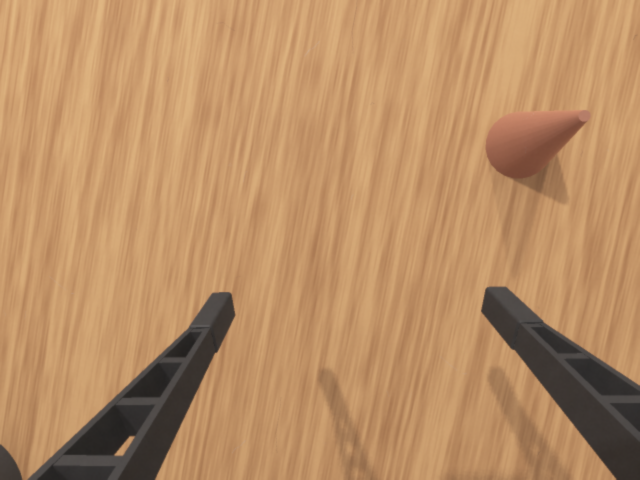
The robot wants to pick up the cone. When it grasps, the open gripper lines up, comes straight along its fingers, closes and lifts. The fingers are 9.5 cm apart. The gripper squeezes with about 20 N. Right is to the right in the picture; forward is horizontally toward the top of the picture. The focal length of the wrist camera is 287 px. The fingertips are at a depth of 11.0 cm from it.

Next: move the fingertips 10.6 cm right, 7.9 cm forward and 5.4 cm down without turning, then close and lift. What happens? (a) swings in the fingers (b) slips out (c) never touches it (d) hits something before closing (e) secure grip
e
